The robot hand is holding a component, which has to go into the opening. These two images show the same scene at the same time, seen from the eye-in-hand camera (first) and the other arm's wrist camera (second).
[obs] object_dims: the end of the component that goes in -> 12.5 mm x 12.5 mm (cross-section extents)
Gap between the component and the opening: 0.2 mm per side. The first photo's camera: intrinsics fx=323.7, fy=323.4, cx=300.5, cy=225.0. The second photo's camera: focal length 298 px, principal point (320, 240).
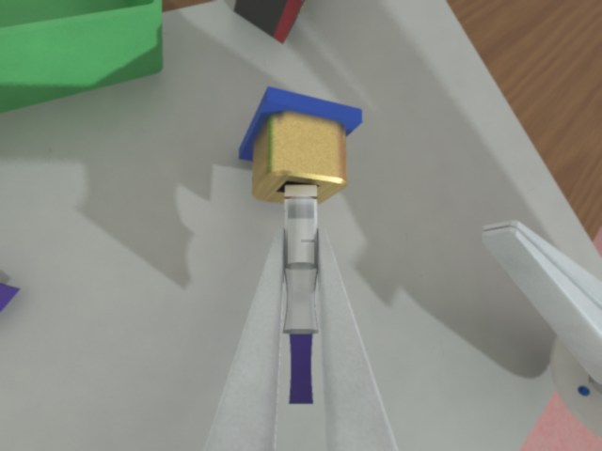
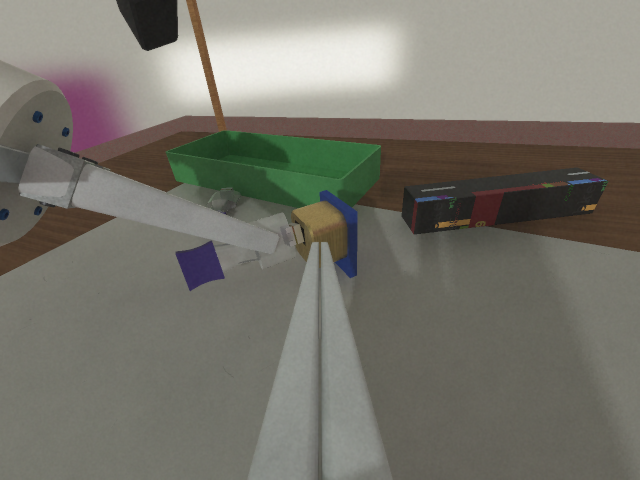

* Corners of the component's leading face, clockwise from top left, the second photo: (293, 222), (299, 224), (304, 241), (298, 238)
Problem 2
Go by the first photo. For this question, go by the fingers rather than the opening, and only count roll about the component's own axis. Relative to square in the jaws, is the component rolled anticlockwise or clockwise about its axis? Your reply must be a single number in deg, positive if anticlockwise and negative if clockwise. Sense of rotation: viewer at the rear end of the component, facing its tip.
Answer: 0.0
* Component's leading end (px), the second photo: (298, 231)
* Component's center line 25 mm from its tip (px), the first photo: (300, 251)
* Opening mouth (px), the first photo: (297, 188)
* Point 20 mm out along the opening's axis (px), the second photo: (273, 242)
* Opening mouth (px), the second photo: (300, 232)
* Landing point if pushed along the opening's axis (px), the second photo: (300, 231)
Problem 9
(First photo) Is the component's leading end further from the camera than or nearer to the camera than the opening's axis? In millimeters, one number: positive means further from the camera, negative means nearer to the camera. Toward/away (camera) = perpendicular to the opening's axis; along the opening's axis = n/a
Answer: -1
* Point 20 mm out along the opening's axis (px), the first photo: (297, 236)
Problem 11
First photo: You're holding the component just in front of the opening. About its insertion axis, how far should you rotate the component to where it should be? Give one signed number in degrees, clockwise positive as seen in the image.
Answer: +21.7°
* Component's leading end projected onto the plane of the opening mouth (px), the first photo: (300, 187)
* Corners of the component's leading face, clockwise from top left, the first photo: (285, 185), (316, 185), (314, 194), (286, 194)
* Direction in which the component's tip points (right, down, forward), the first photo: [0.00, -0.97, 0.22]
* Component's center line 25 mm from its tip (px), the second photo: (264, 243)
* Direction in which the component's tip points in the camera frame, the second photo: [0.88, -0.32, 0.36]
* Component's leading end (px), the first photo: (300, 190)
